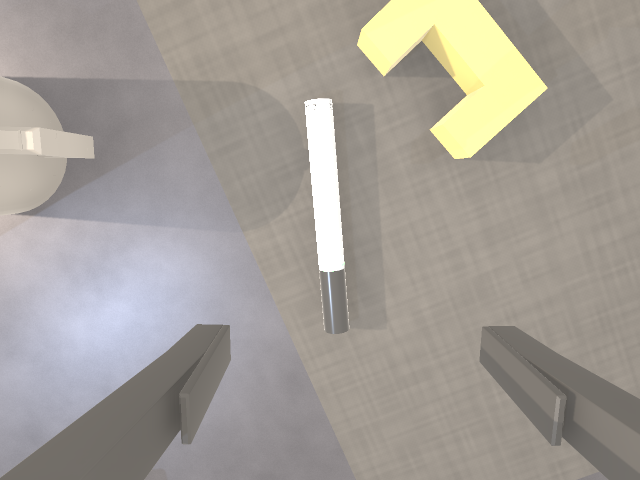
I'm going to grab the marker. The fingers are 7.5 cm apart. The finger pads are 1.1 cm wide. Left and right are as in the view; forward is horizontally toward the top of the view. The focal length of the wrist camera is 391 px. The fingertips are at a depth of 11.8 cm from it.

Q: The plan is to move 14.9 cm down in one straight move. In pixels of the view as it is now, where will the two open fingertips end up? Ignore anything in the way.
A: (279, 249) and (390, 250)

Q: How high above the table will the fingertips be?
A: -1.4 cm

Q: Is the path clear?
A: No.

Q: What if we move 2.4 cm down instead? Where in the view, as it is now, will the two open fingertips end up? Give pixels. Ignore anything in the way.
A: (246, 314) and (453, 315)

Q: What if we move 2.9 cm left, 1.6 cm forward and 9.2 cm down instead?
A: (213, 239) and (356, 240)
